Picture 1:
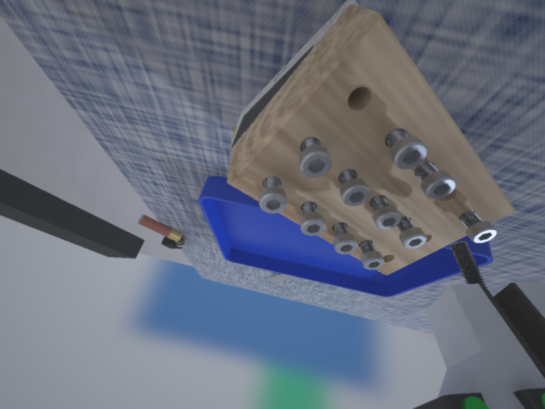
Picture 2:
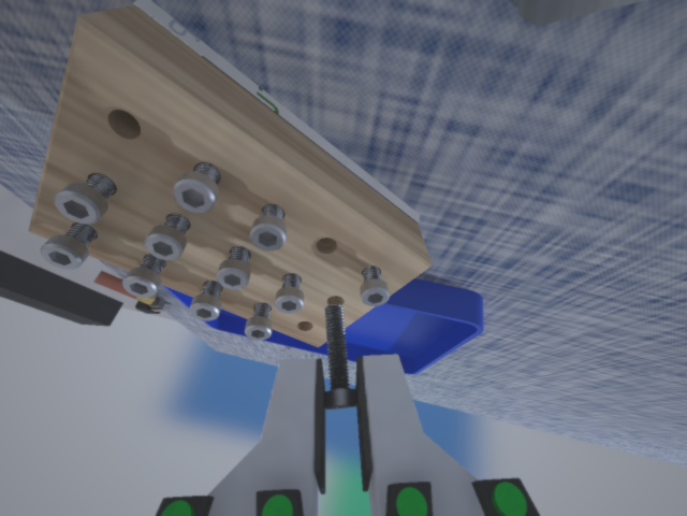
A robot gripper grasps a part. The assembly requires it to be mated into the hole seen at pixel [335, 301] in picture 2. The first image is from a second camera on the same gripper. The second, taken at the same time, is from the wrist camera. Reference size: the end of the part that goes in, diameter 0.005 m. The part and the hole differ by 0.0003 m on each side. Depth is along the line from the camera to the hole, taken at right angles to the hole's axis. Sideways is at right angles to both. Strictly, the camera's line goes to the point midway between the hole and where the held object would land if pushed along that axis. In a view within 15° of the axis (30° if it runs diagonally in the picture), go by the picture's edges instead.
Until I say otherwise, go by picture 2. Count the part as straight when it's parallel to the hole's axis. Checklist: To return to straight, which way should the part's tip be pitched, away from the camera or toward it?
The tip should be pitched 20° away from the camera.
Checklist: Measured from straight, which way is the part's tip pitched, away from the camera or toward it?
The tip is pitched 20° toward the camera.
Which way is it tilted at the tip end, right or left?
left
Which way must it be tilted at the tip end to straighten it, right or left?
right
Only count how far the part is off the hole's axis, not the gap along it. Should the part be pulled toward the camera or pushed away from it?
pushed
